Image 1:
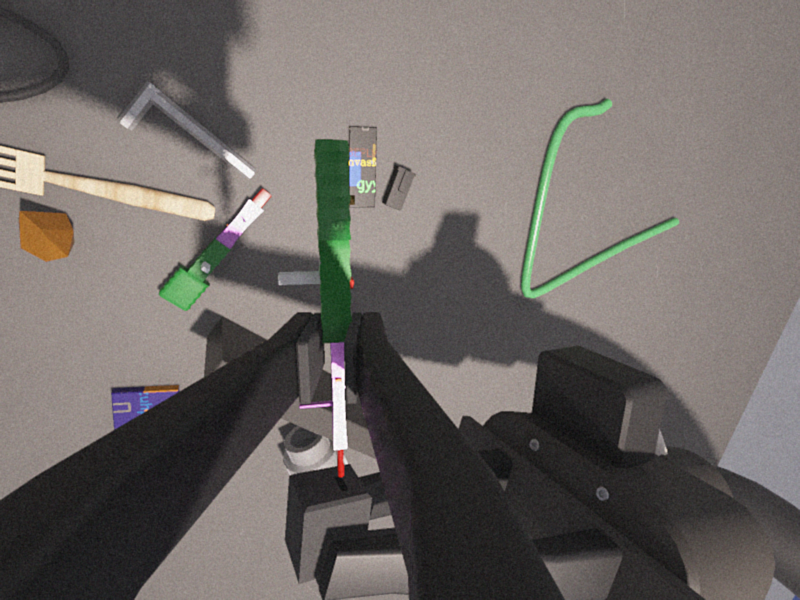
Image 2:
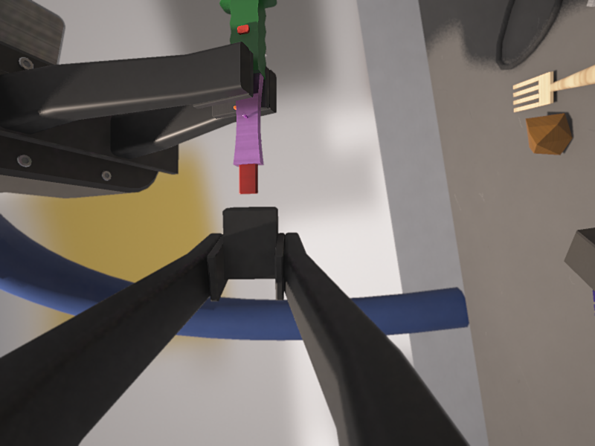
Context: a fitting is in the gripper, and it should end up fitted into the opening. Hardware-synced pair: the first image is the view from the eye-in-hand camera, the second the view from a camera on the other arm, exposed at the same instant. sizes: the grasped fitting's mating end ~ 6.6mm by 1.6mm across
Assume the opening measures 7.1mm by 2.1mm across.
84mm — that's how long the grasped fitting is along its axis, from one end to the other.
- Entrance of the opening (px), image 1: [340, 482]
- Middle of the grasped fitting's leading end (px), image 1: [340, 469]
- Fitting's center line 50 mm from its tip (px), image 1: [334, 292]
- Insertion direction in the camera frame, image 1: [-0.12, 0.97, 0.22]
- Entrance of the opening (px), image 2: [249, 207]
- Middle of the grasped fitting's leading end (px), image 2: [248, 193]
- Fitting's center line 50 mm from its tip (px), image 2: [248, 43]
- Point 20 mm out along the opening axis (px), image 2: [248, 145]
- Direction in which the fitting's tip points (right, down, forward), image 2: [0.01, 1.00, -0.03]
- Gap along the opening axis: 4.4 mm
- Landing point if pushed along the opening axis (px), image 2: [248, 207]
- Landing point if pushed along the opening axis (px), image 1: [339, 483]

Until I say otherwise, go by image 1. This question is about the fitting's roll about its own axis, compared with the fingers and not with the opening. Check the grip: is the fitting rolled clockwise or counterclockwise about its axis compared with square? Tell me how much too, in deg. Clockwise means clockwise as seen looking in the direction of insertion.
Counterclockwise, 10°

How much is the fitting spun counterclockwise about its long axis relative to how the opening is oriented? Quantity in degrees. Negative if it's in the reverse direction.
-16

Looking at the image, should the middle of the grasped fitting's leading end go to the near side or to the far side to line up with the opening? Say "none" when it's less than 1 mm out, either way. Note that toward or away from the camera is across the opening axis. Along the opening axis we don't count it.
none

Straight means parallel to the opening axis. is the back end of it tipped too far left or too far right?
left

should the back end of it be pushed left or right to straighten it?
right

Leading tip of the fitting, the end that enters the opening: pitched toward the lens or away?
Away

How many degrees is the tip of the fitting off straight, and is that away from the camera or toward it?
2°, away from the camera
